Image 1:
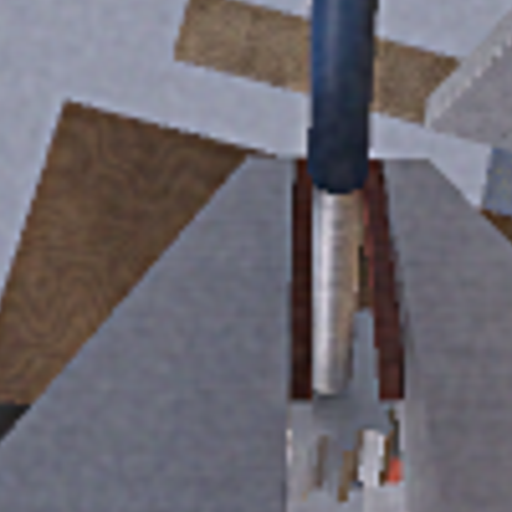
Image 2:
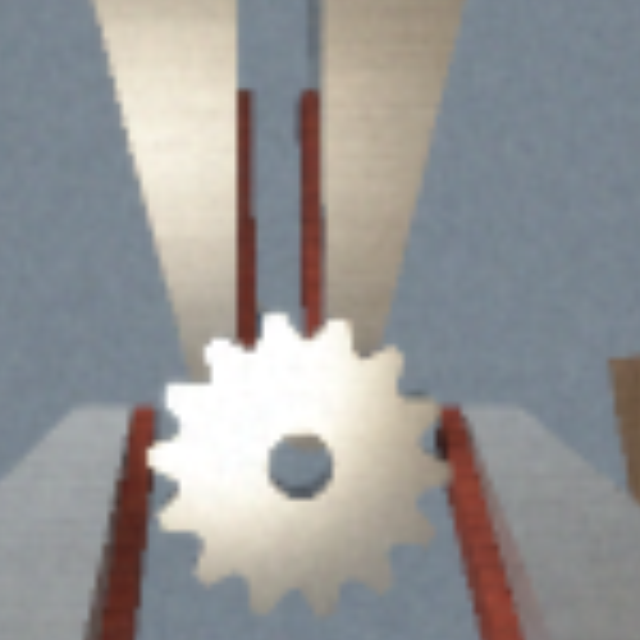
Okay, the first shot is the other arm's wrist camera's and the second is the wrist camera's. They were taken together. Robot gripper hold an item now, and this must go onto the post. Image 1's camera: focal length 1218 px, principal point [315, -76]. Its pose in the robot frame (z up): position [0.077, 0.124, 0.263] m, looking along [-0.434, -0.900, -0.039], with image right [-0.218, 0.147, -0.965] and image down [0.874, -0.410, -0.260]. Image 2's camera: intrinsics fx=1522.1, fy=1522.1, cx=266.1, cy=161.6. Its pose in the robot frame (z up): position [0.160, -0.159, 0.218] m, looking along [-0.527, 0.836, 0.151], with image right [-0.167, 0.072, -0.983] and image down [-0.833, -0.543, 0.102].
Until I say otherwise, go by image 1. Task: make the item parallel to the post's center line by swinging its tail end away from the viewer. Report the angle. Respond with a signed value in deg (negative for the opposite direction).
5

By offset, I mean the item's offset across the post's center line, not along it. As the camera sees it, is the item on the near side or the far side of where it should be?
the far side
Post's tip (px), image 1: [330, 374]
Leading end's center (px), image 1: [319, 367]
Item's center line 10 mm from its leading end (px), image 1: [313, 418]
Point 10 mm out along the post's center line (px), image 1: [328, 422]
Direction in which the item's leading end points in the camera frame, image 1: [0.08, -0.89, -0.46]
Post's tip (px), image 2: [308, 421]
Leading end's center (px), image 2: [296, 453]
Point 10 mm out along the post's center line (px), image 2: [319, 439]
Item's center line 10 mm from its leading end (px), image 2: [300, 465]
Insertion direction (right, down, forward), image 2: [-0.07, 0.01, 1.00]
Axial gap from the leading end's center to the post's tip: 2 mm
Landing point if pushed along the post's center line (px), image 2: [294, 449]
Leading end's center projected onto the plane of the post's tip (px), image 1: [319, 357]
